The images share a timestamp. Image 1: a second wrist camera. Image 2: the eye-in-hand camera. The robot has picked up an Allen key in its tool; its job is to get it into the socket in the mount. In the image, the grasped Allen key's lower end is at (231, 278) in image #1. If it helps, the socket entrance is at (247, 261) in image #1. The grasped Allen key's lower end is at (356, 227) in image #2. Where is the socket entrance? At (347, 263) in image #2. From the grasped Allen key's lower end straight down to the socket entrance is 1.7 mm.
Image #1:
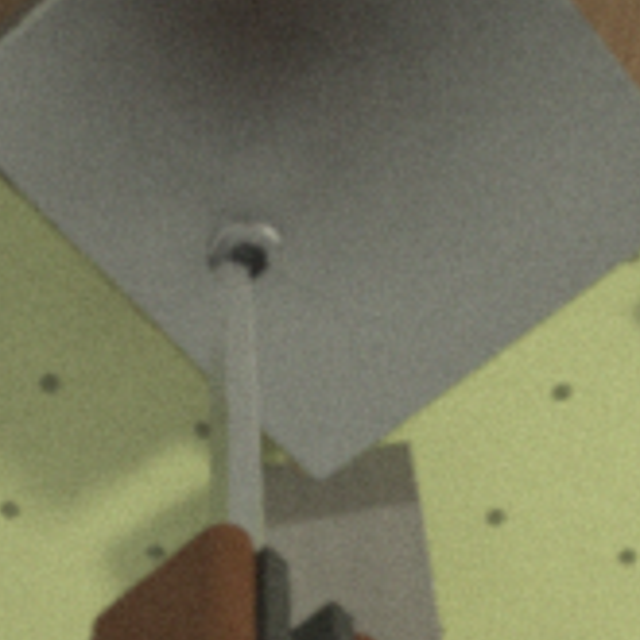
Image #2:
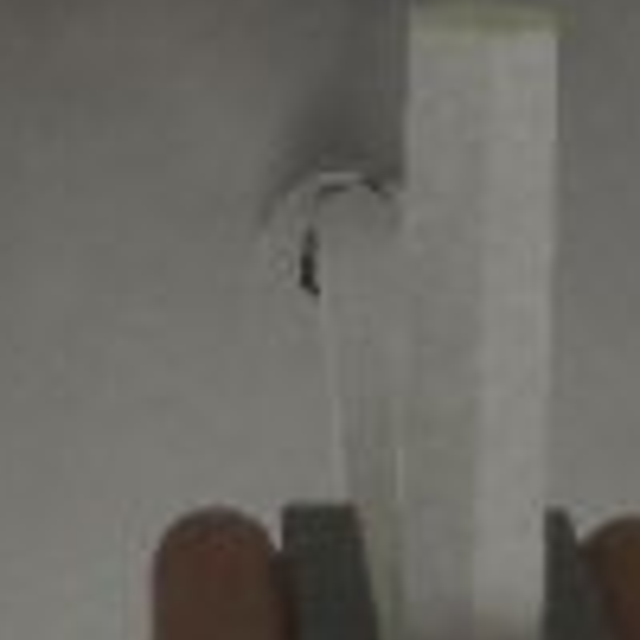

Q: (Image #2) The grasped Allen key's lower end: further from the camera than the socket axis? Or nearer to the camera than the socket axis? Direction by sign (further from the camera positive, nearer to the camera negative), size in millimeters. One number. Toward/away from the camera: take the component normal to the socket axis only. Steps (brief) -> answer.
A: Image #2: tip at (356, 227), socket at (347, 263)
Image #1: tip at (231, 278), socket at (247, 261)
Let g be the gap along the axis, d the offset away from image #2's camera, and s the offset to the right in image #2
s ≈ 0.8 mm
In image #2 it looks -1.4 mm out along the axis: 0.27 g + 0.96 d - 0.01 s = -1.4
In image #1 it looks 1.9 mm out along the axis: 0.4 g - 0.78 d - 0.48 s = 1.9
Solving: g = 1.9 mm, d = -2.0 mm
So: -2.0
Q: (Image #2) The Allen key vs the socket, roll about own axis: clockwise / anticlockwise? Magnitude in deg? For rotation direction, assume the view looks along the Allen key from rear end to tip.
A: 3 deg anticlockwise
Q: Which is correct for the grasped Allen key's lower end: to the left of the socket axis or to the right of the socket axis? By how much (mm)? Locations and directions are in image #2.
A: 0.8 mm right
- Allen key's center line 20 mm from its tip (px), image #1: (233, 372)
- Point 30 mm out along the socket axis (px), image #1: (247, 402)
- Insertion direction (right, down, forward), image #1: [0.02, -0.50, 0.86]
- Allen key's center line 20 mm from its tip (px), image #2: (375, 363)
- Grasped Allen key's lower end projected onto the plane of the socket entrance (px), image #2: (354, 217)
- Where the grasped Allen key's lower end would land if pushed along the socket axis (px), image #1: (231, 272)
